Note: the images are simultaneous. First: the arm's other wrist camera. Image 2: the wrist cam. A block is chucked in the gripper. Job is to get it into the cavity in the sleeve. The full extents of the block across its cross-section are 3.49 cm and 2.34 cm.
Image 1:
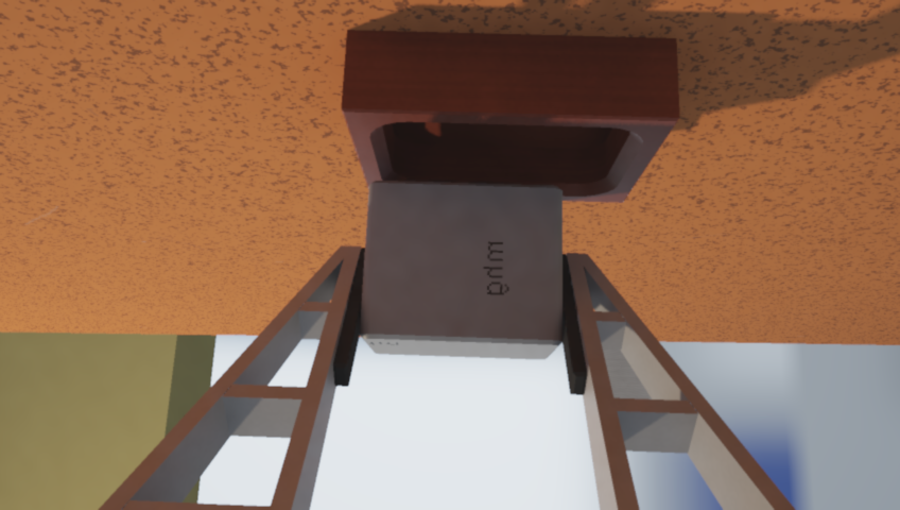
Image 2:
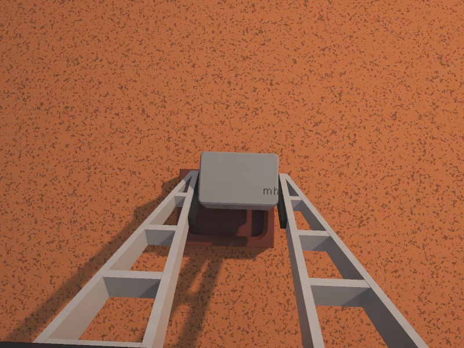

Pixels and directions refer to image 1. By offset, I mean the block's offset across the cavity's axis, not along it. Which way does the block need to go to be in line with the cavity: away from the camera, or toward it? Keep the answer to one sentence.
It needs to go toward the camera.

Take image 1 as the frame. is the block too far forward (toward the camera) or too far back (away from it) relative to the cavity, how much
too far back, 10.4 mm

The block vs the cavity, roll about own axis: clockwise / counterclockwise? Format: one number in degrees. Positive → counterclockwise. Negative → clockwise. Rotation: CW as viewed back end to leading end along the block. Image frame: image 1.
0

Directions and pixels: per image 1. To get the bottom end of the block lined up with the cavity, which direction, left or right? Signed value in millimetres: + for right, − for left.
+6.7

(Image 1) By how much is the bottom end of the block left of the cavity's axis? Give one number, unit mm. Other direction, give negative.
+6.7

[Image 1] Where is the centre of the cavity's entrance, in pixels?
(502, 163)

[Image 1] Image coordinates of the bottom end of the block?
(465, 202)

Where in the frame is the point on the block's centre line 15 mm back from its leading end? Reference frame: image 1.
(462, 278)

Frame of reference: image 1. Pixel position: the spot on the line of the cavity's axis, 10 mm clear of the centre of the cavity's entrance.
(501, 216)

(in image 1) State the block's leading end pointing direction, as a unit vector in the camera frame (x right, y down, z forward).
[0.04, -0.97, 0.25]

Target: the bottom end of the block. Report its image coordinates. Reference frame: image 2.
(238, 187)

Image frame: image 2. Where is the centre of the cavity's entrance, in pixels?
(225, 207)

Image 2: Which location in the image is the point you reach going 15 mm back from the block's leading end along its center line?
(238, 182)

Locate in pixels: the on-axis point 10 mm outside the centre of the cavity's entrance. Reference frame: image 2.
(224, 205)

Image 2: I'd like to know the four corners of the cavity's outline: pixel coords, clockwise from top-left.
(188, 178), (264, 180), (264, 237), (185, 234)

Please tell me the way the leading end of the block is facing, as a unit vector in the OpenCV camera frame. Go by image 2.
[0.02, 0.18, 0.98]

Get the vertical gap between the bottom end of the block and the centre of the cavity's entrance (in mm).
4.0

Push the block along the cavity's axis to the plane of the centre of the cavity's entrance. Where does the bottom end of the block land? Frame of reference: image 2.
(238, 188)

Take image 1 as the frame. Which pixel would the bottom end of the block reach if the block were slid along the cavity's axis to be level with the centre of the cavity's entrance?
(465, 182)

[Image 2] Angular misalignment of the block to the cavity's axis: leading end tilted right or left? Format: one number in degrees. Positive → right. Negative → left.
0
